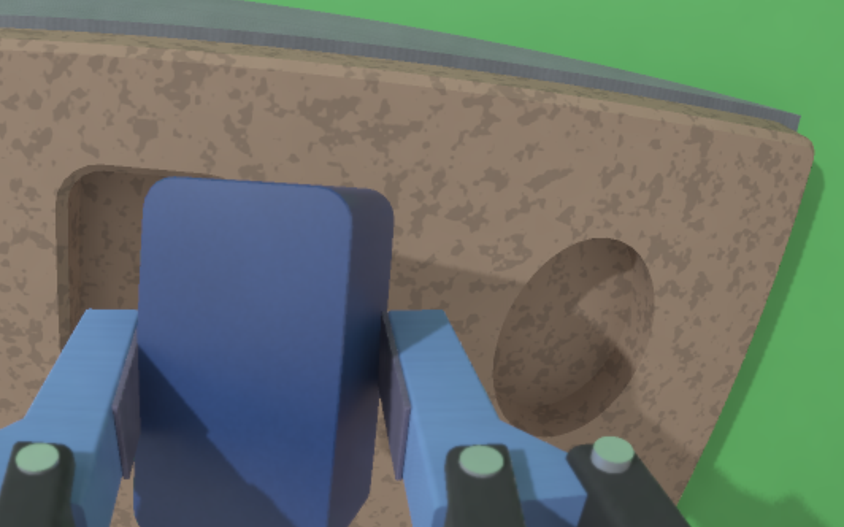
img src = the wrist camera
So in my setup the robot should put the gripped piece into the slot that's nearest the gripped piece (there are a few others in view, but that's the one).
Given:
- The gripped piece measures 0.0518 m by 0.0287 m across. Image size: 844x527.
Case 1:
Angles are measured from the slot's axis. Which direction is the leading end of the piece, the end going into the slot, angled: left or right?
right
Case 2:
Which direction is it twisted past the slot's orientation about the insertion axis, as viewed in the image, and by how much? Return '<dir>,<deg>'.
counterclockwise,5.8
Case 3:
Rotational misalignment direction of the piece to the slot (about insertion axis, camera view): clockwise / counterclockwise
counterclockwise
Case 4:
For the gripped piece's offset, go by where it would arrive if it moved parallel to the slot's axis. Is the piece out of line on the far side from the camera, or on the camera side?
On the camera side, 16.2 mm.
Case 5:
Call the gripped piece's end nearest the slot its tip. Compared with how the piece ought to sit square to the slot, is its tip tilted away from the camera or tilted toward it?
Away from the camera
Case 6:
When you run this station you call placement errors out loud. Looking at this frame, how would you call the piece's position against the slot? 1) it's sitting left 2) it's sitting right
2
